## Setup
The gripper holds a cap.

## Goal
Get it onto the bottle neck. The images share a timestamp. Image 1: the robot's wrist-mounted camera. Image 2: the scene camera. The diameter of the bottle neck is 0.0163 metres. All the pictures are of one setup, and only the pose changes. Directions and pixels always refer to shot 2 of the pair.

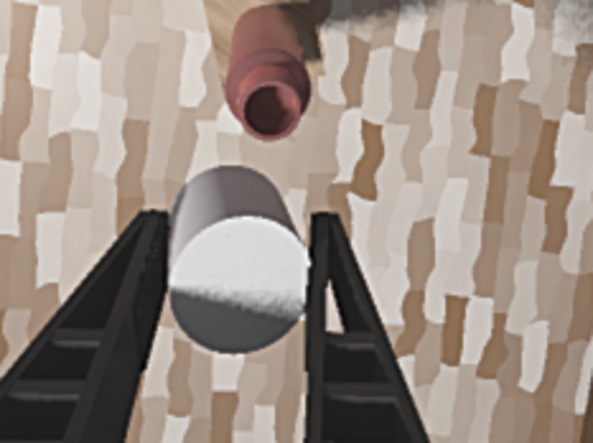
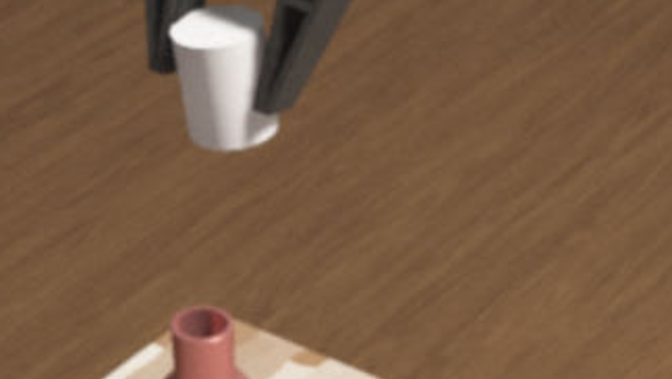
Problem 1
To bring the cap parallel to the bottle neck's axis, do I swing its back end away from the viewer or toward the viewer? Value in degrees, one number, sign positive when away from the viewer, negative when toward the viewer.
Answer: -1.7

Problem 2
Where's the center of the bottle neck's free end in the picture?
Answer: x=202, y=323

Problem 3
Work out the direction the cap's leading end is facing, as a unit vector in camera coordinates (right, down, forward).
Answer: [0.07, 0.80, 0.60]

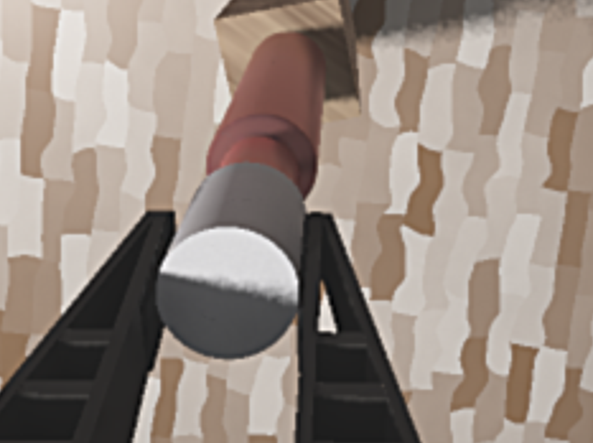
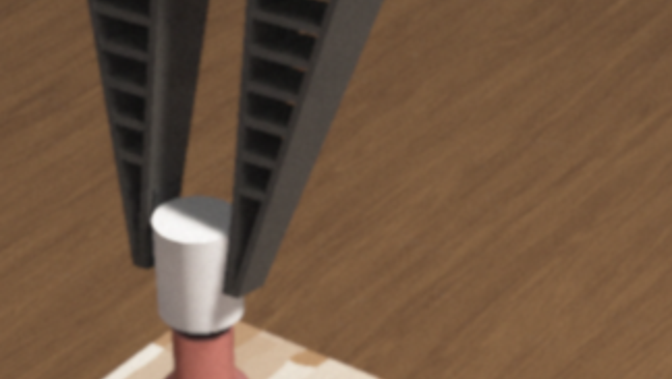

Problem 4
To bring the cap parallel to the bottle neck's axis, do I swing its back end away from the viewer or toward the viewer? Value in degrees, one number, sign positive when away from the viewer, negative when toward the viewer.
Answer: 0.0

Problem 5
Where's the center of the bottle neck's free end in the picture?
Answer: x=202, y=323

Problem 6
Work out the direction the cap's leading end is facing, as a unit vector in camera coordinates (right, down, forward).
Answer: [-0.04, 0.79, 0.61]

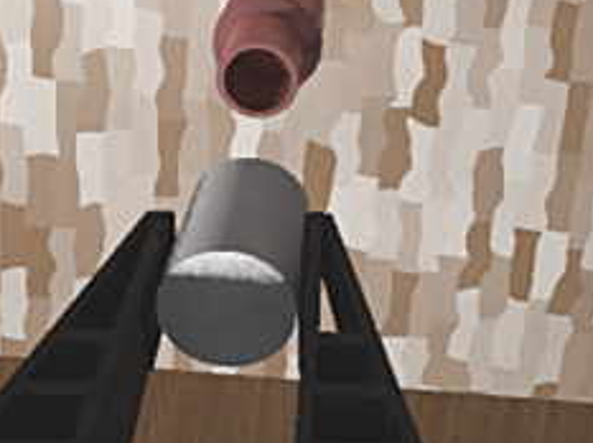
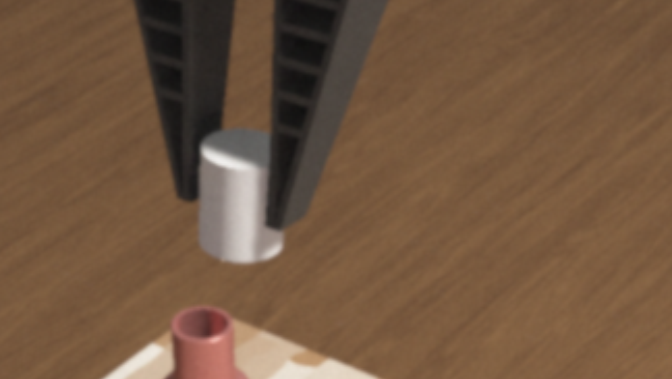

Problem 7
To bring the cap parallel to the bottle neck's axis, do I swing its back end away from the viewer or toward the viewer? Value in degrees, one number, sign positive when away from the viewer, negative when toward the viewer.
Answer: -2.4

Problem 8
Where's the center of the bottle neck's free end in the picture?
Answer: x=202, y=323

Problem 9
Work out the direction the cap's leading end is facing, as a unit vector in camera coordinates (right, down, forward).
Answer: [-0.10, 0.82, 0.57]

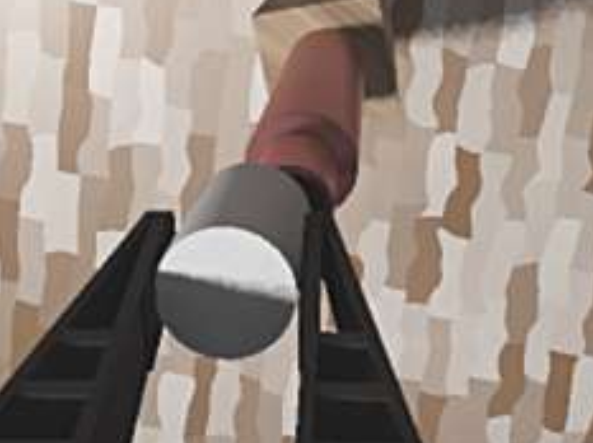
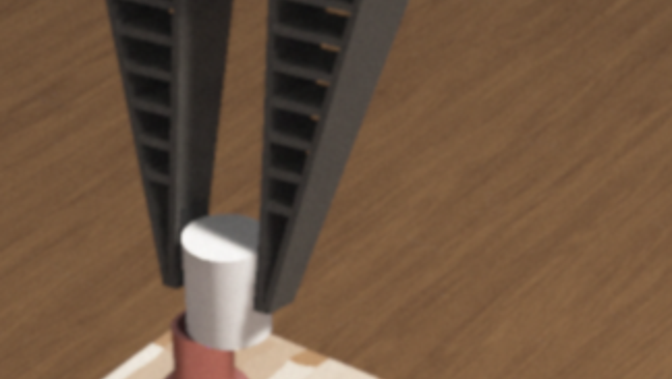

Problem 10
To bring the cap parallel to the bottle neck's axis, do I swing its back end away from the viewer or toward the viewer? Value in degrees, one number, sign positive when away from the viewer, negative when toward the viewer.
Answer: 0.0

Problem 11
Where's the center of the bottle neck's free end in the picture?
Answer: x=202, y=323

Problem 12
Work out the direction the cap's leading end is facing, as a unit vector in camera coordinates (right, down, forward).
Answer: [-0.04, 0.79, 0.61]

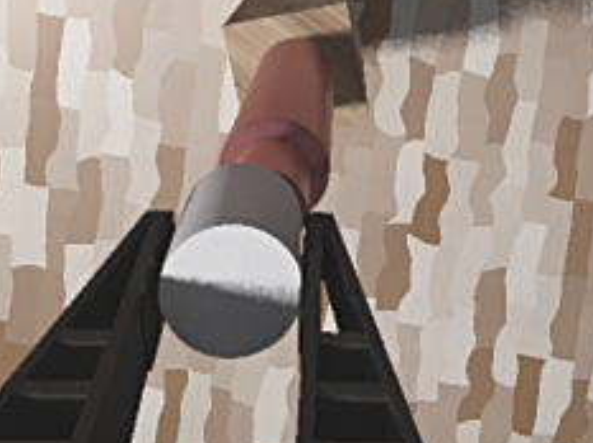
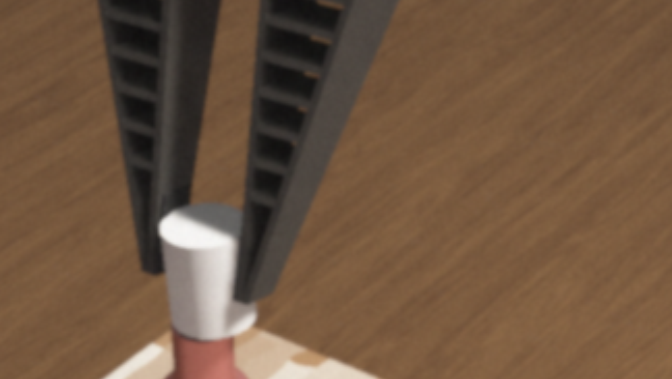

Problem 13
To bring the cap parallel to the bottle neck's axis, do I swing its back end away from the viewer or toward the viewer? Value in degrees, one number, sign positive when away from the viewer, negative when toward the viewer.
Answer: -1.7

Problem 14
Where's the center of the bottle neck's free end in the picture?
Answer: x=202, y=323

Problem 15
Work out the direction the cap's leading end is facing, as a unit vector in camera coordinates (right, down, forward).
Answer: [0.01, 0.81, 0.59]

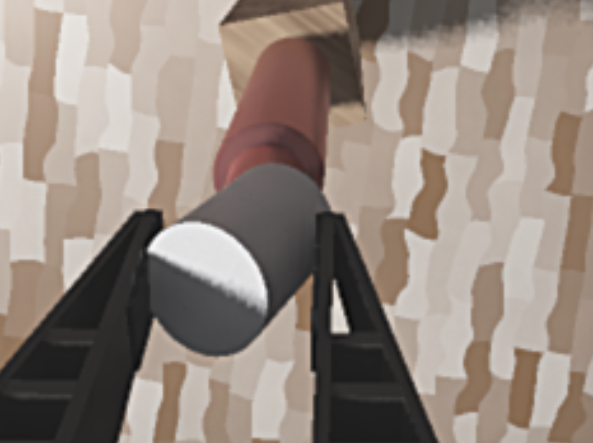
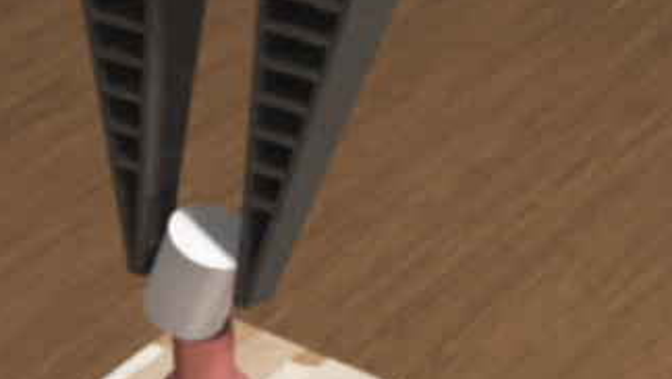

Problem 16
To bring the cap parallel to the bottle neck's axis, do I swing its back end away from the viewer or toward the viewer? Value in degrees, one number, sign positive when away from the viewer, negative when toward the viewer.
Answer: 12.2

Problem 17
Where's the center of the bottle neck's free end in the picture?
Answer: x=202, y=323

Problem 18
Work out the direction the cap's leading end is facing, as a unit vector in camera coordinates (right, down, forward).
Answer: [-0.36, 0.63, 0.68]
